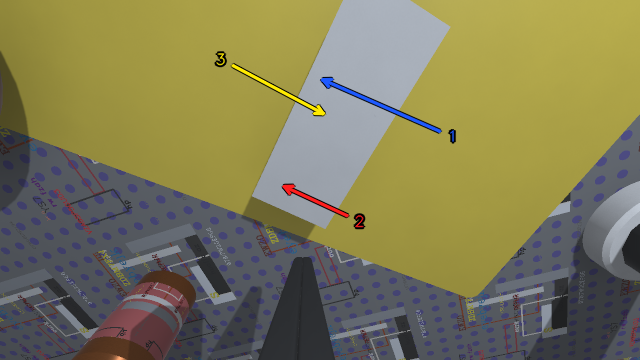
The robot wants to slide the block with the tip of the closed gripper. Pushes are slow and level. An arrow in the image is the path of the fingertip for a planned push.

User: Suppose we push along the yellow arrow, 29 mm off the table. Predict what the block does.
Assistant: It slides along with almost no turn.
